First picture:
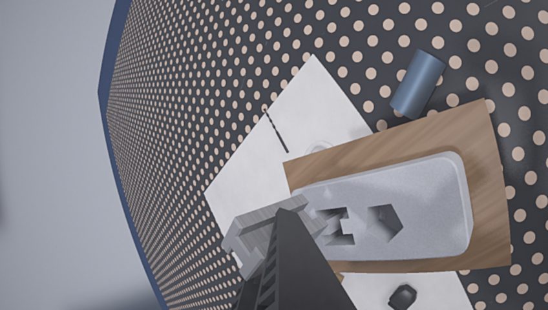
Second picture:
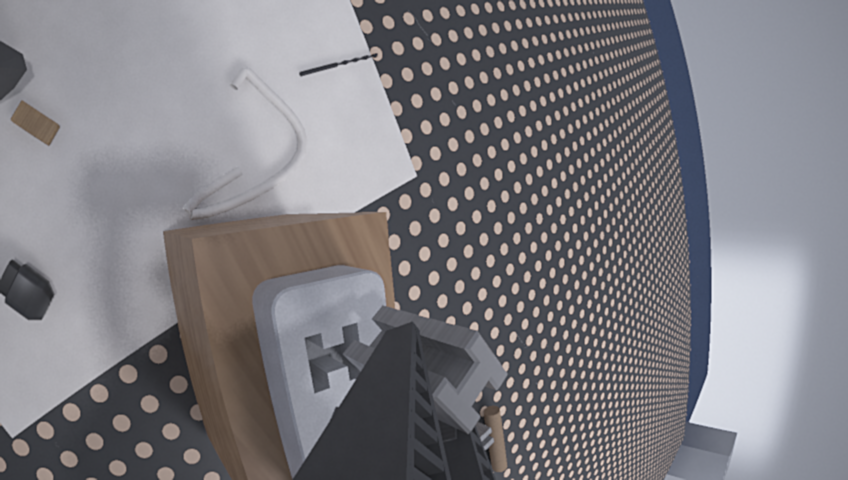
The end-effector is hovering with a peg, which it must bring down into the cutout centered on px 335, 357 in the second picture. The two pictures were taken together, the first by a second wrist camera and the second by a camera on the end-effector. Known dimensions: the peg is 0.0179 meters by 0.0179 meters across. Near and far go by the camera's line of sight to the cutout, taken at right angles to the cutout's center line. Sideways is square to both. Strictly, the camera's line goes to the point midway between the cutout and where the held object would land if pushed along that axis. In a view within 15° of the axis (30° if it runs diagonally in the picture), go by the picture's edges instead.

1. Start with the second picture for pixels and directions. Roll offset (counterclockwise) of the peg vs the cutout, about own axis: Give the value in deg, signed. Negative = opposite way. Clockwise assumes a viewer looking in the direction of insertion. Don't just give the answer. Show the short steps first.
Across its tip, its midline runs from [362, 369] to [396, 326]
Matched to the cutout, that would run from [355, 356] to [401, 339]
So it's rolled about 35° counterclockwise
Final answer: 35
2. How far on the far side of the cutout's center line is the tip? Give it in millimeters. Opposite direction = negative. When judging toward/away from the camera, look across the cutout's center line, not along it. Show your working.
The second picture: tip at [379, 347], cutout at [335, 357]
The first picture: tip at [306, 220], cutout at [334, 227]
Let g be the gap along the axis, d the offset away from the second picture's camera, and s the offset downward in the second picture
s ≈ -8.5 mm
In the second picture it looks 9.6 mm out along the axis: 0.56 g + 0.83 d + 0.05 s = 9.6
In the first picture it looks 9.3 mm out along the axis: 0.63 g - 0.67 d - 0.38 s = 9.3
Solving: g = 13.1 mm, d = 3.2 mm
Final answer: 3.2
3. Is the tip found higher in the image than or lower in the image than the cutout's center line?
higher
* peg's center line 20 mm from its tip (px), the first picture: [273, 236]
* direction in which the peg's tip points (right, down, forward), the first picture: [0.71, -0.13, 0.69]
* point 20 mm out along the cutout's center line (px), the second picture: [372, 377]
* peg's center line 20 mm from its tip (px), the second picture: [425, 366]
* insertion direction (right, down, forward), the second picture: [-0.65, -0.04, 0.75]
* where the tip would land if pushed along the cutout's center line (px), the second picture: [355, 337]
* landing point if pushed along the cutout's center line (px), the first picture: [323, 212]
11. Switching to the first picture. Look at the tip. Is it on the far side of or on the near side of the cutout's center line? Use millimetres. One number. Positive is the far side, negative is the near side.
1.7
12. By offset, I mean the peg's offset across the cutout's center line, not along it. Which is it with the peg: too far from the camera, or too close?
Too far from the camera, 1.7 mm.
